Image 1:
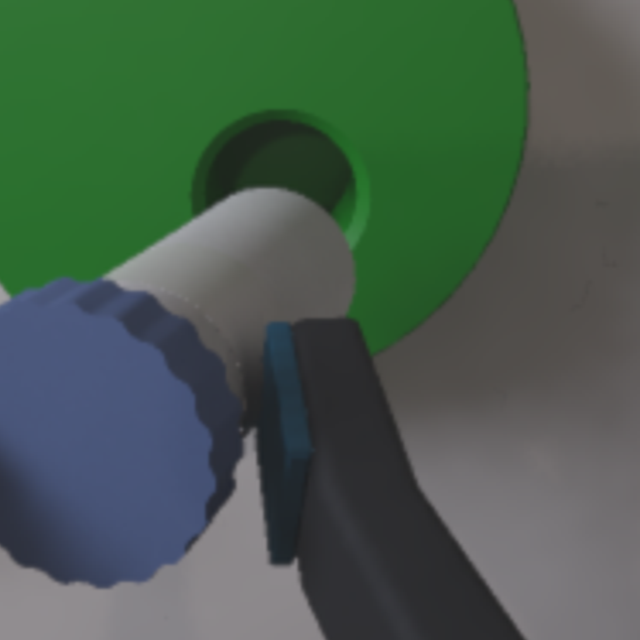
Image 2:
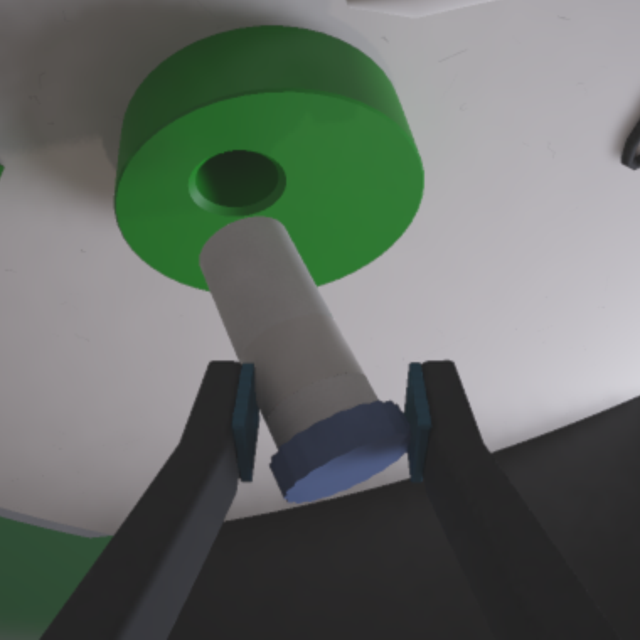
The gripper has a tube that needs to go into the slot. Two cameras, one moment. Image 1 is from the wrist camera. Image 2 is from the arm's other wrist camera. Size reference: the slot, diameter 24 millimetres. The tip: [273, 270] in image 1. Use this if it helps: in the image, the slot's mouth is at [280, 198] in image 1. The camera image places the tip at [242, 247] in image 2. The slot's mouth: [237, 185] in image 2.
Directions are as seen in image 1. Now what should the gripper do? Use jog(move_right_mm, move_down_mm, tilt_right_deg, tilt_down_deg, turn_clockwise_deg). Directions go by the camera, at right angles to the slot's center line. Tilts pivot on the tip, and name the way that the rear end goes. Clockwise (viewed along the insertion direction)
jog(0.3, -4.6, 16, -1, 0)
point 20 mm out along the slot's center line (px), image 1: [277, 228]
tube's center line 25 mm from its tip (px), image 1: [208, 327]
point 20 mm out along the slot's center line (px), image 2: [242, 241]
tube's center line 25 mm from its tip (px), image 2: [280, 326]
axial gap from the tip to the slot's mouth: 25.2 mm
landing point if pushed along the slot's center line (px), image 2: [236, 174]
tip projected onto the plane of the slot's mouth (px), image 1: [278, 226]
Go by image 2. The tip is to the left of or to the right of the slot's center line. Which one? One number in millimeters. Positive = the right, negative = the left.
0.0
